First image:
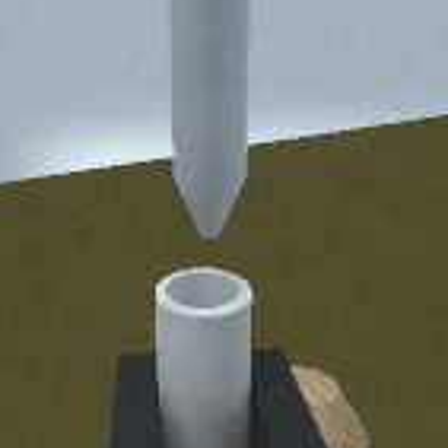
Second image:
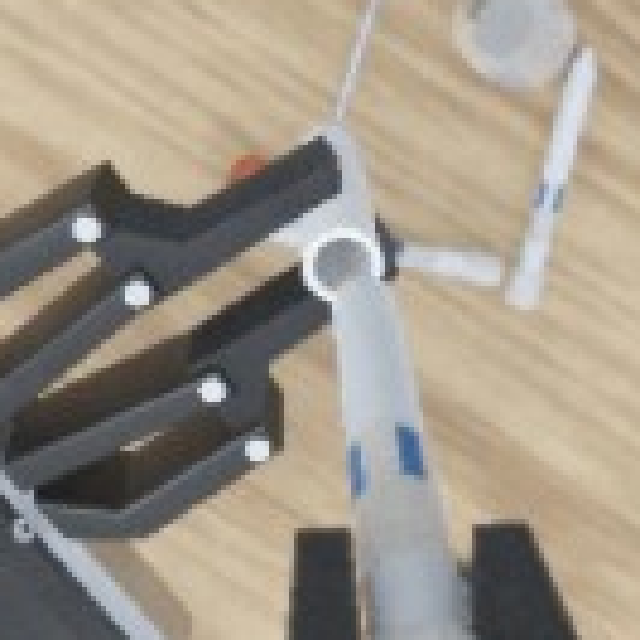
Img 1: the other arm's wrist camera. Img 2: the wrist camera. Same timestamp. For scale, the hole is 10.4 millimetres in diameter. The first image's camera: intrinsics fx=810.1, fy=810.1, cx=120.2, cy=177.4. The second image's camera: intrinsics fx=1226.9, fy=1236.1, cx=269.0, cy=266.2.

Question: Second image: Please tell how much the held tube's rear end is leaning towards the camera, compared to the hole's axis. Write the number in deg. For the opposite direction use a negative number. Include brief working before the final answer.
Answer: Tip at (360, 282)
50 mm back along its center line: (387, 443)
If it were straight, that would be at (387, 443)
The difference has a component of 0.0 px farther from the camera
At about 7.05 px/mm, that's 0.0 / 7.05 = 0.0 mm
Its rear end leans asin(0.0 / 50) = 0° that way
So: 0
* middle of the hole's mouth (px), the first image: (203, 289)
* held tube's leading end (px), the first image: (209, 234)
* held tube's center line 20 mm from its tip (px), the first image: (209, 94)
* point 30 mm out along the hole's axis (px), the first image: (201, 78)
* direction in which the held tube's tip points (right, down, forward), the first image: [0.04, 0.93, 0.35]
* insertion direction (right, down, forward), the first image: [0.04, 0.93, 0.35]
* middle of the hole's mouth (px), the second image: (342, 266)
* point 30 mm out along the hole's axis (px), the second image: (353, 346)
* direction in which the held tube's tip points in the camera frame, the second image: [0.00, -0.38, 0.92]
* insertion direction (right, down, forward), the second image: [0.00, -0.38, 0.92]
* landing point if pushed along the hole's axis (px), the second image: (357, 265)
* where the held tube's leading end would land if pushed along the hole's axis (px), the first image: (209, 281)
